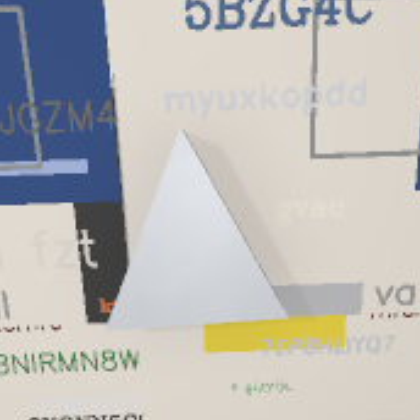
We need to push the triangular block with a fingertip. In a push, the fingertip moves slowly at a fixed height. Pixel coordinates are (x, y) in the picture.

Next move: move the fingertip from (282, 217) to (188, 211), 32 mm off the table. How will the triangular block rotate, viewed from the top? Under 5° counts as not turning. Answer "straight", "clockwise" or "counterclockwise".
counterclockwise
